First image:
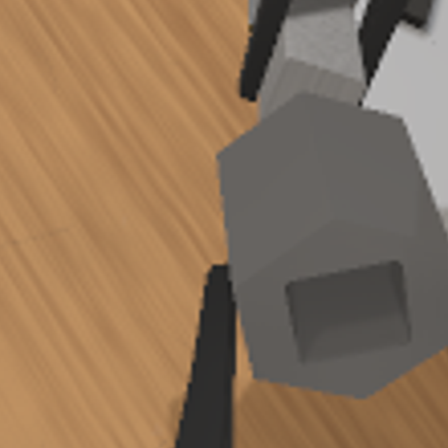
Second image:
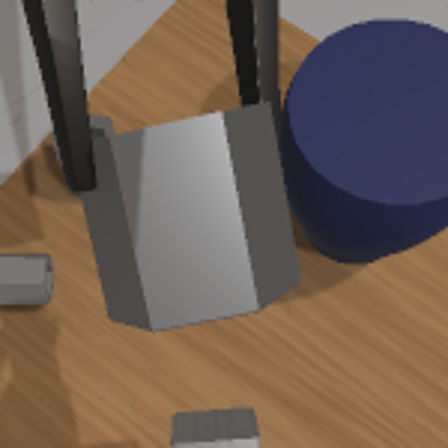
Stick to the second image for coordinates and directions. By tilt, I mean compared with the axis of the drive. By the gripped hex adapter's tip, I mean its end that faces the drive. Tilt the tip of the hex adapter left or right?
Left
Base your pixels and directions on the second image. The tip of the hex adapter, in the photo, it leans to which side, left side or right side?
right
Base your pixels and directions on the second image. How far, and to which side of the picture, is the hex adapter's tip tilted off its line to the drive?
6° to the right
